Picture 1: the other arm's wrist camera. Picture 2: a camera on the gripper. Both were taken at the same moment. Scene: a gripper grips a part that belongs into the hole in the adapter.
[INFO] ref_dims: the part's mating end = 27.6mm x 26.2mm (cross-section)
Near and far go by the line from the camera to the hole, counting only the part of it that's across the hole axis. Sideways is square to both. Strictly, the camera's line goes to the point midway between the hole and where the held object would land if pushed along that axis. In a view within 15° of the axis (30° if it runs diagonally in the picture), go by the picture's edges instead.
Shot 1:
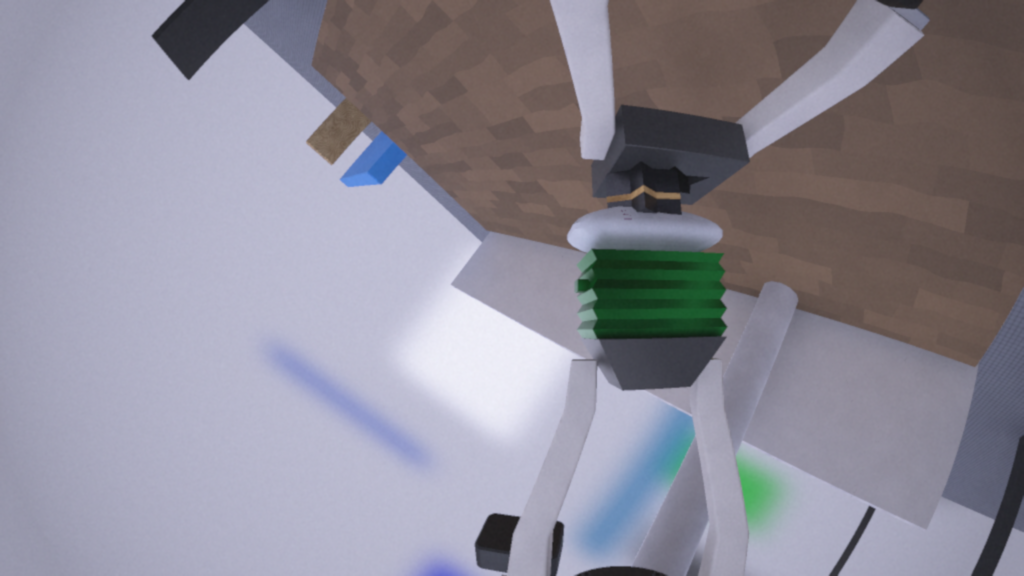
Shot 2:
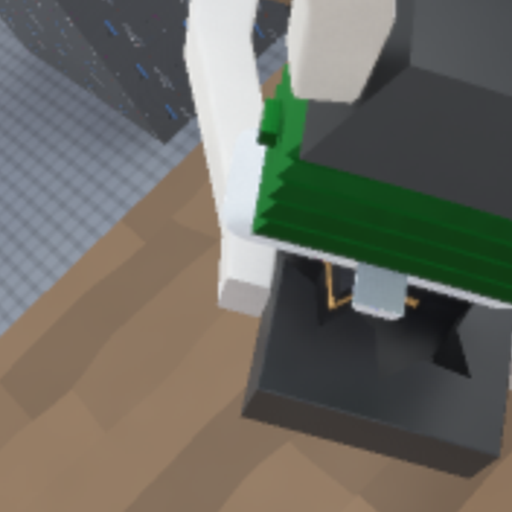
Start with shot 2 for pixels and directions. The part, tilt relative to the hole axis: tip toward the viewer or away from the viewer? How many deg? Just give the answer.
away, 0.4°

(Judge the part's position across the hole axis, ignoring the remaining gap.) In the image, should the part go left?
No

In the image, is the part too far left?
Yes
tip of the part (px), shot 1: (641, 175)
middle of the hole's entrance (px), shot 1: (671, 182)
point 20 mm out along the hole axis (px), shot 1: (675, 229)
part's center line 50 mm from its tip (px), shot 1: (648, 305)
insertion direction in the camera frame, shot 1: [0.02, -0.99, 0.12]
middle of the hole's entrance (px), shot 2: (414, 316)
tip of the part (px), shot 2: (347, 272)
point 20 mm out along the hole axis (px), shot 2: (449, 272)
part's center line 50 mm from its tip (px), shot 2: (432, 142)
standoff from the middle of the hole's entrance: 0.3 mm
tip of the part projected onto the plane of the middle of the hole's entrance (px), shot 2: (347, 273)
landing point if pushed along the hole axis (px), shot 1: (641, 174)
